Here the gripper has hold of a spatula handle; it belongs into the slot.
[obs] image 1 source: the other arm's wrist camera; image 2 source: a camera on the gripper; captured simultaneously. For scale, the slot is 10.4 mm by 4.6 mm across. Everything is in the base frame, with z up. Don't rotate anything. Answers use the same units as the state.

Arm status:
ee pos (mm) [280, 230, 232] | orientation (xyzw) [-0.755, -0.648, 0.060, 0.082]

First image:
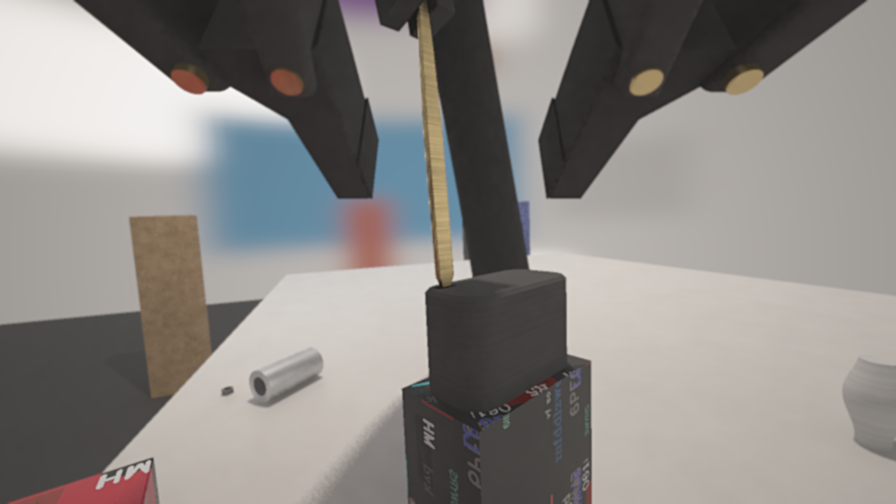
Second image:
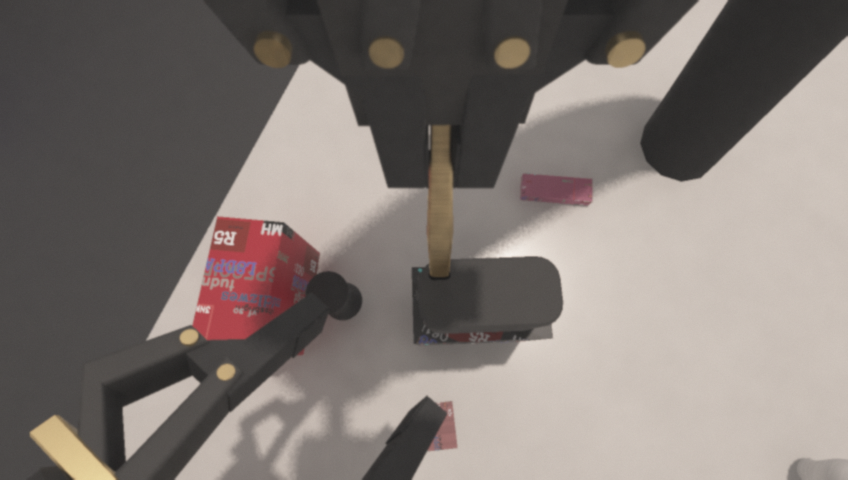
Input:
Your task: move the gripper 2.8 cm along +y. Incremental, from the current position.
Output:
[0, 28, 0]
